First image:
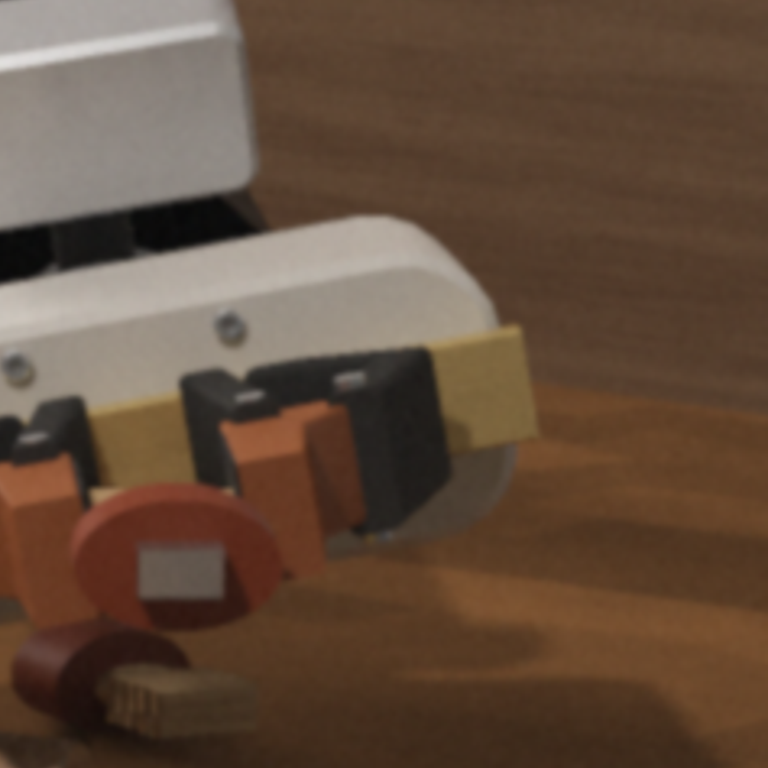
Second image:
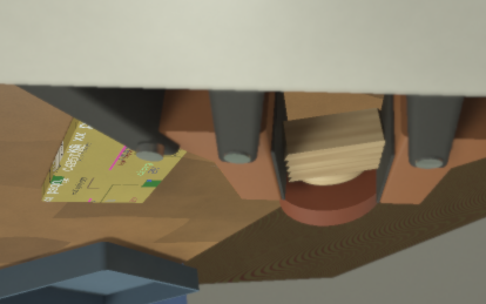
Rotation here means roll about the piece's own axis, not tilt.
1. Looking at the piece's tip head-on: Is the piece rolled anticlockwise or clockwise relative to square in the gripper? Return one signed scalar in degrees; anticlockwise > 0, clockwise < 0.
-11

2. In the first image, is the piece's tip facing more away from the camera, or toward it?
toward

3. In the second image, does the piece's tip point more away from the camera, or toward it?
away
